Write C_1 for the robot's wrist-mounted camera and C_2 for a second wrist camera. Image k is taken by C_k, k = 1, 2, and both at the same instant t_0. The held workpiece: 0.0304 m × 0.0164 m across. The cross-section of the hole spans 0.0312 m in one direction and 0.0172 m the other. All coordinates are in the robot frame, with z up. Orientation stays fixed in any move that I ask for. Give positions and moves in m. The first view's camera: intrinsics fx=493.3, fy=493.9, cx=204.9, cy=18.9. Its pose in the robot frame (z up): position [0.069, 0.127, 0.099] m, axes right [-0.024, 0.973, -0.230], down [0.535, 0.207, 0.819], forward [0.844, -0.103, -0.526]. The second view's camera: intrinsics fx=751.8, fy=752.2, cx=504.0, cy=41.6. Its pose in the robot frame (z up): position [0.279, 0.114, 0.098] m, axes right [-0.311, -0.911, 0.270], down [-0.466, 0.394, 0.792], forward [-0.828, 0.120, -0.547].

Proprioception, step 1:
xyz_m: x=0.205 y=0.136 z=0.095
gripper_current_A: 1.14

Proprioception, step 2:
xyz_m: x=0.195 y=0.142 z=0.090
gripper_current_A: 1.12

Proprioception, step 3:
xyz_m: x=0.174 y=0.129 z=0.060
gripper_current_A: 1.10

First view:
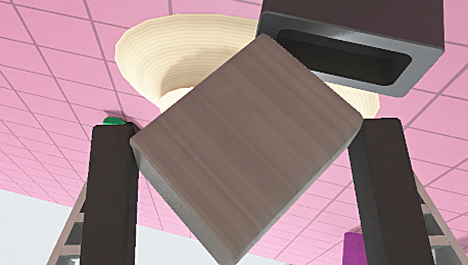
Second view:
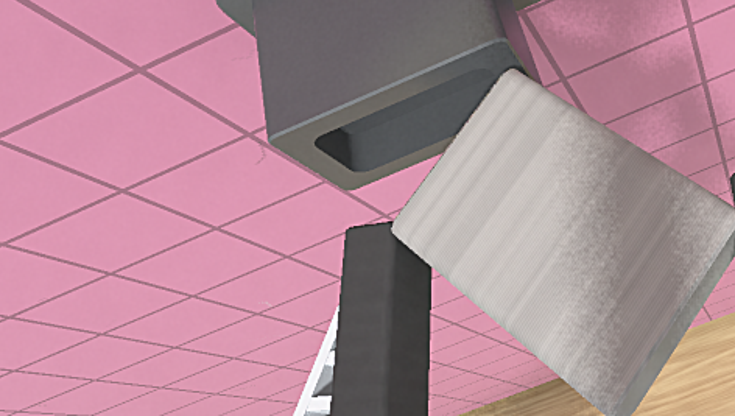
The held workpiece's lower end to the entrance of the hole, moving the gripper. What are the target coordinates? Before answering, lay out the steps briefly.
Now at x=0.174 y=0.129 z=0.060
Move by x=0.000 y=0.007 z=-0.010
x: 0.174 + 0.000 = 0.174
y: 0.129 + 0.007 = 0.136
z: 0.060 - 0.010 = 0.050
Answer: x=0.174 y=0.136 z=0.050
